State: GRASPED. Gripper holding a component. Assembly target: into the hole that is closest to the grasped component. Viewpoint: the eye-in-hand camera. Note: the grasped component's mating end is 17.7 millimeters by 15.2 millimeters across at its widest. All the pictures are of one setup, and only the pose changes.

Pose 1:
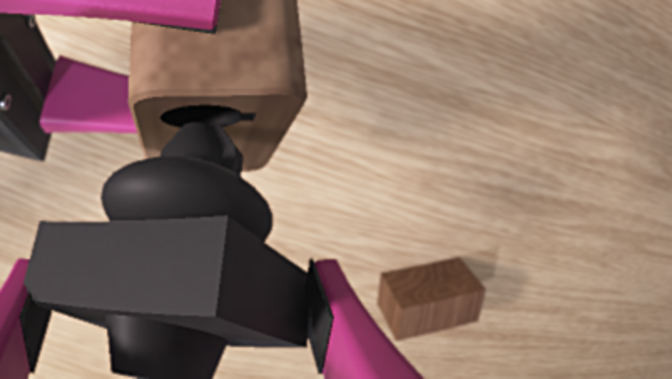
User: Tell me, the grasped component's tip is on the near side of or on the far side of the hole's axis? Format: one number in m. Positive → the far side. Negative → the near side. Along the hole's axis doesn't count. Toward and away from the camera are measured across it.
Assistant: 0.0067
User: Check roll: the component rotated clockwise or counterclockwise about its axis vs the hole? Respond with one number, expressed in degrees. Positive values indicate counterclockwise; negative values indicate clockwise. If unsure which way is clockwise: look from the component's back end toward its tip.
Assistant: 31
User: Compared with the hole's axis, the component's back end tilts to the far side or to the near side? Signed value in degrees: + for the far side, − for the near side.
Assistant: -11
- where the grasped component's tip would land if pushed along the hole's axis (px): (200, 126)

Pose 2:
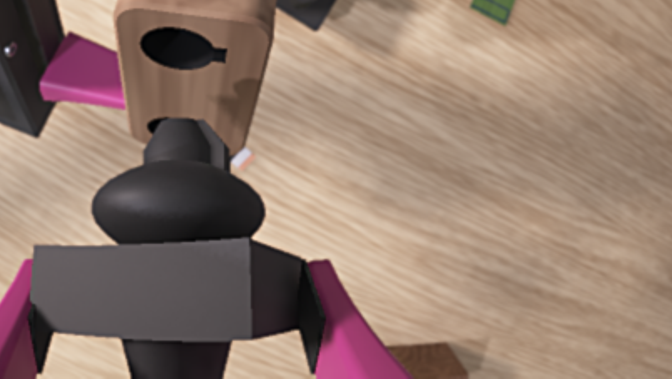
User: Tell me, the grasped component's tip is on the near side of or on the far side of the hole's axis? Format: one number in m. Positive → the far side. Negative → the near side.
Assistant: 0.0002
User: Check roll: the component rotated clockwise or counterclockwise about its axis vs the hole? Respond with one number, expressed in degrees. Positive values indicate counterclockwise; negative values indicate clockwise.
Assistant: 23
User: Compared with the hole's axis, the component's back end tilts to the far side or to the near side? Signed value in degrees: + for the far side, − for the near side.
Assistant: 6
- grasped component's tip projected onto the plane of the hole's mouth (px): (192, 52)

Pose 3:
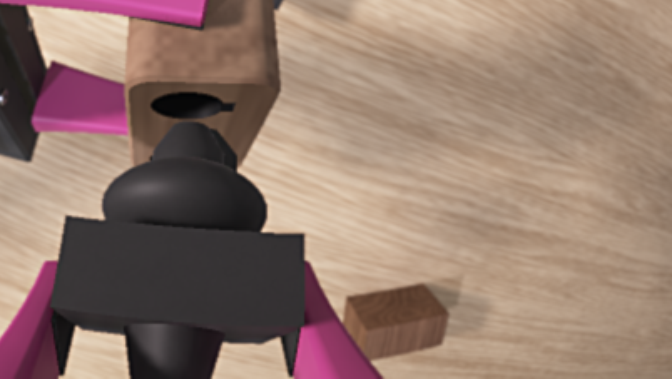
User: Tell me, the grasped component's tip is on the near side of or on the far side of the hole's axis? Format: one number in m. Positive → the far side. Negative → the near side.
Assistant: -0.0077
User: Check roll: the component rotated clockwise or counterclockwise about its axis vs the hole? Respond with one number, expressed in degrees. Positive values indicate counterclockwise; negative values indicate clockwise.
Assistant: 1
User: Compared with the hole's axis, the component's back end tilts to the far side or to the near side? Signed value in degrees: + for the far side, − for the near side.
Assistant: -6
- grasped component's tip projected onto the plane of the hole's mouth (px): (190, 93)
